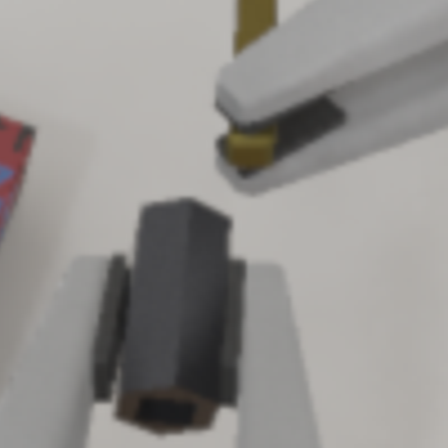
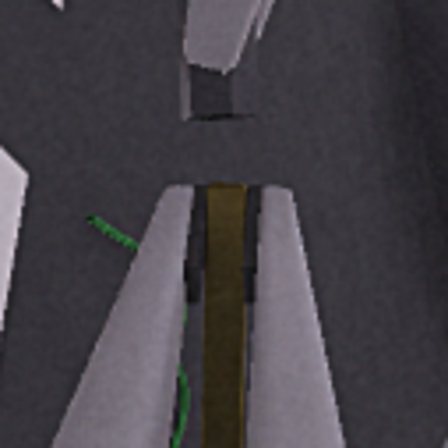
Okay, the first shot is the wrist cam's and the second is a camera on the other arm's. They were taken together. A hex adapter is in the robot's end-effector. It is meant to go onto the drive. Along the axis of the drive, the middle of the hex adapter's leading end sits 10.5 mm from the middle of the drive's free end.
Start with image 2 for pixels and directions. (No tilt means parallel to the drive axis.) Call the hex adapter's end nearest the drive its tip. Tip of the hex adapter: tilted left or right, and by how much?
Right by 4°
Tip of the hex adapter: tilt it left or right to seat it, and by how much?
Left by 4°
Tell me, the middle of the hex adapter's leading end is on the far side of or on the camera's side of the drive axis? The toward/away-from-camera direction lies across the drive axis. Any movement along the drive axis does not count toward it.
Far side
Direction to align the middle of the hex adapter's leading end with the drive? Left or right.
Right
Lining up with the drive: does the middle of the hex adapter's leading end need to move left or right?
Right
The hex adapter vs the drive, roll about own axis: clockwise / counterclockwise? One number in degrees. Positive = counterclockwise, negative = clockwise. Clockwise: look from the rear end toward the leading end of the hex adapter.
-10
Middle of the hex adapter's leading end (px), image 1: (183, 224)
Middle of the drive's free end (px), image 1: (250, 156)
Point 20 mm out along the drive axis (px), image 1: (244, 277)
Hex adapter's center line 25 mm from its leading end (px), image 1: (167, 401)
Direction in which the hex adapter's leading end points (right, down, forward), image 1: [0.03, -0.78, 0.62]
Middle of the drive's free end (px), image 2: (228, 182)
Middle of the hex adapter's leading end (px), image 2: (221, 118)
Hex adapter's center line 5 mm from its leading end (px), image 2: (219, 88)
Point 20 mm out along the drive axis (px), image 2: (230, 55)
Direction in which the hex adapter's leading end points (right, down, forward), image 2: [0.06, 0.99, -0.08]
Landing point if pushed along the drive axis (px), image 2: (219, 181)
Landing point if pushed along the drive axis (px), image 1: (188, 163)
